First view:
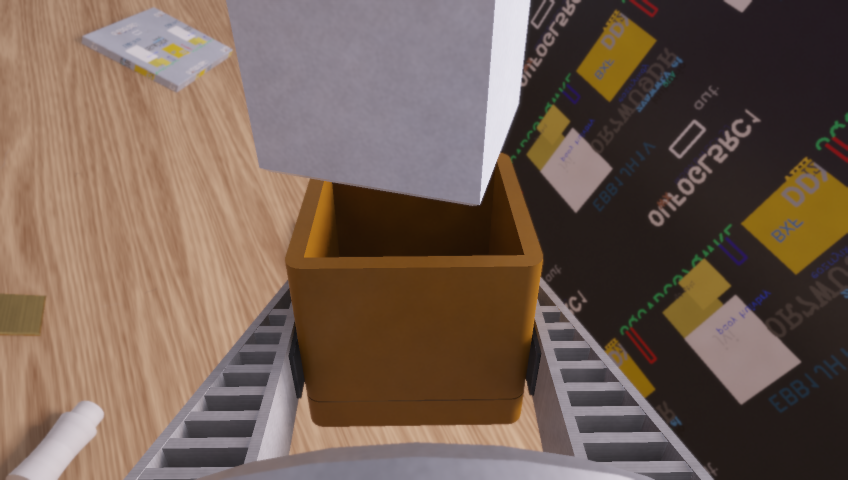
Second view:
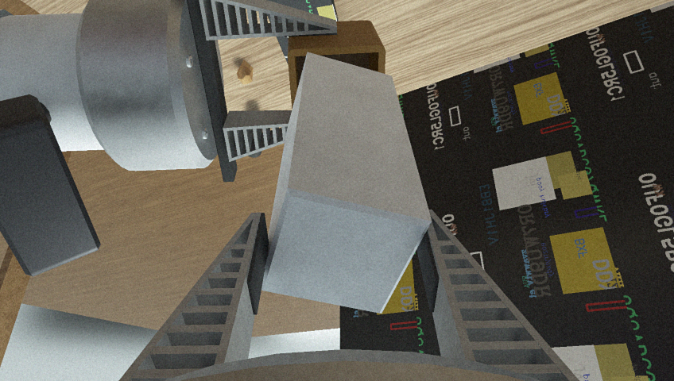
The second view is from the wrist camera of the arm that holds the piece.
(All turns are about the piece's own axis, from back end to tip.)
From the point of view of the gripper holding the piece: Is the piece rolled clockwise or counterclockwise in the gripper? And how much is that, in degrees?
clockwise, 18°
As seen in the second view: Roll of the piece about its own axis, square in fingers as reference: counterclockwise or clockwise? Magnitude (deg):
clockwise, 18°
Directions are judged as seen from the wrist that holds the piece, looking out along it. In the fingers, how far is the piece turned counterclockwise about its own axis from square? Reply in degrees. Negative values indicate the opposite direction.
-18
